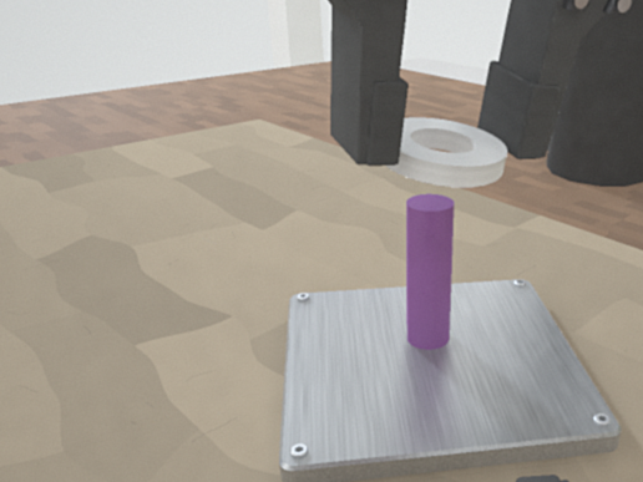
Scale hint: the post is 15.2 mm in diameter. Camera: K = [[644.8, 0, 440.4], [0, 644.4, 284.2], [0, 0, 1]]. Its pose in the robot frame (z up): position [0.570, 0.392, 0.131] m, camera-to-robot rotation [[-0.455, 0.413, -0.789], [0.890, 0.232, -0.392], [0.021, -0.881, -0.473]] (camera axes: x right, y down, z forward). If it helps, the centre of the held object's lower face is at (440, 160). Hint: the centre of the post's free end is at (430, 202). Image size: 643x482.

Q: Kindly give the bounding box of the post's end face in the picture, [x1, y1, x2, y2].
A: [406, 193, 454, 211]

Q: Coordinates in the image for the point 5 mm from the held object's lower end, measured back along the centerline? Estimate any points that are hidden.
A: (442, 145)

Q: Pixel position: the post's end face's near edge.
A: (429, 211)

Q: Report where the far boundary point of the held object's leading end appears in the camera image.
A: (440, 139)

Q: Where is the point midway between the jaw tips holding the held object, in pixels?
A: (441, 145)

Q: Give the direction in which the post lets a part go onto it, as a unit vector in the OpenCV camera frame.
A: [-0.02, 0.88, 0.47]

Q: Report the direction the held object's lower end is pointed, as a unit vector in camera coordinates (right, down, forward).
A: [-0.15, 0.84, 0.52]

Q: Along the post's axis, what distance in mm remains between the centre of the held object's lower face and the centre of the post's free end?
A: 14.0 mm

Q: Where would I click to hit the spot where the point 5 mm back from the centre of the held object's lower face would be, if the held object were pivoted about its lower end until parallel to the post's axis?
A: (440, 144)

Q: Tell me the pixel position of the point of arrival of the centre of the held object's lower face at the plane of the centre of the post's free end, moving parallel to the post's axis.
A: (439, 204)

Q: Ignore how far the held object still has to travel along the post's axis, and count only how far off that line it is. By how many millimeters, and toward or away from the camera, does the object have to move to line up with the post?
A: 1.7 mm away from the camera.

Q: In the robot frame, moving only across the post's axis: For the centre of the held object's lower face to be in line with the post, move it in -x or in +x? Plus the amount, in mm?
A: -x, 0.2 mm

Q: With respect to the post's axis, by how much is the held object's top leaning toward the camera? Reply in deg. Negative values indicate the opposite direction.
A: +4

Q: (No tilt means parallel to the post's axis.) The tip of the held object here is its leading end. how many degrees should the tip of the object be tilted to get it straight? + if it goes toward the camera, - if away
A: +4°

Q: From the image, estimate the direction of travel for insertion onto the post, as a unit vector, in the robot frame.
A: [0.00, 0.00, -1.00]

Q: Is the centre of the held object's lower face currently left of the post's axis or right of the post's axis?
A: Right

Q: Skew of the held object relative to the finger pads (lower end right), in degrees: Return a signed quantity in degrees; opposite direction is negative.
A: 0

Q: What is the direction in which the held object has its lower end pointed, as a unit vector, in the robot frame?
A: [0.00, -0.15, -0.99]
